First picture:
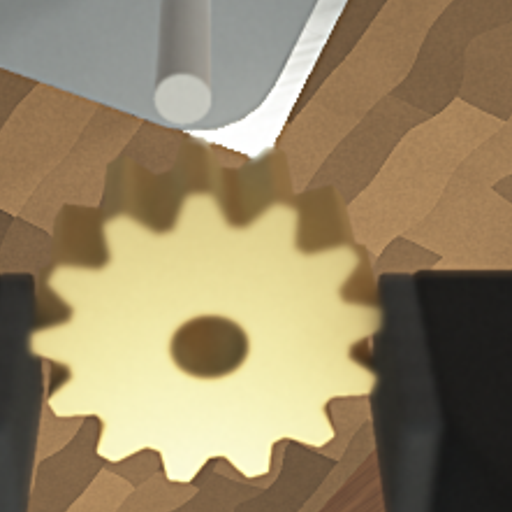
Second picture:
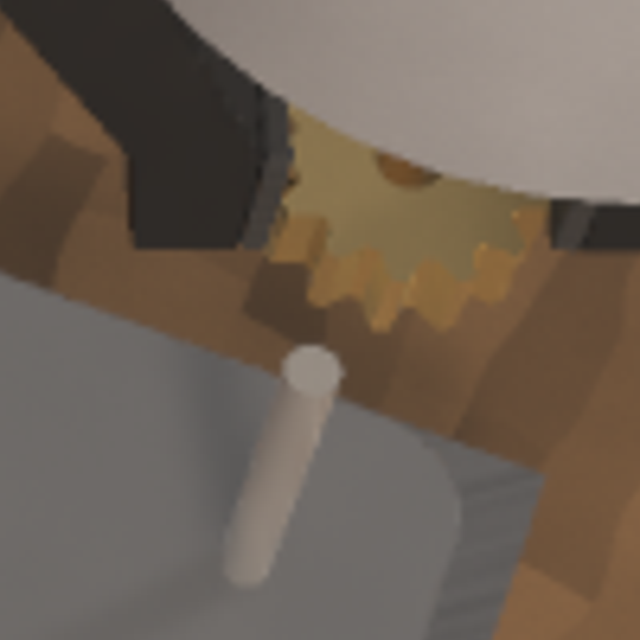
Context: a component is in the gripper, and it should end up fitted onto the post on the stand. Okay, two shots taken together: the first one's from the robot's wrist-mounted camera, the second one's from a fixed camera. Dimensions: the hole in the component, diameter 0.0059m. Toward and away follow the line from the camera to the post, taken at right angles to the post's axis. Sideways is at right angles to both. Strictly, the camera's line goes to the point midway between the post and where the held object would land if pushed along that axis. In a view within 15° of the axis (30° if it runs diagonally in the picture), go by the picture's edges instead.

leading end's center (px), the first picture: [204, 282]
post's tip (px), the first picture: [182, 99]
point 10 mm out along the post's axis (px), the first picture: [181, 155]
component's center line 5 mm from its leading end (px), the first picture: [207, 319]
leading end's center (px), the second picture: [388, 210]
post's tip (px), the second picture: [313, 370]
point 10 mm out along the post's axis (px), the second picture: [330, 323]
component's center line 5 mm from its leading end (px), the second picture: [400, 181]
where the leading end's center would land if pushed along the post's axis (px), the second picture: [333, 360]
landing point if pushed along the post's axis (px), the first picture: [204, 89]

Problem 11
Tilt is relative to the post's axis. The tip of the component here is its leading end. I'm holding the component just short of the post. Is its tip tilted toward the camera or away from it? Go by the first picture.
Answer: Away from the camera.

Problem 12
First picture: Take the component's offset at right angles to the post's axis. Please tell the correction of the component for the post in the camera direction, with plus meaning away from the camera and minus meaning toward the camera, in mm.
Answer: +1 mm

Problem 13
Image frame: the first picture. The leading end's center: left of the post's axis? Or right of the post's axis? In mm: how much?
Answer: right, 2 mm

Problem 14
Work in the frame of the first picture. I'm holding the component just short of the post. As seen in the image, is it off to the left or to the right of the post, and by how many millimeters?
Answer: To the right, 2 mm

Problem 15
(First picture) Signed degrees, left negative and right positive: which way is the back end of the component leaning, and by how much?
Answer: +2°

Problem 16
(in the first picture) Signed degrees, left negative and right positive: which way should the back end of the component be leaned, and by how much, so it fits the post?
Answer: -2°
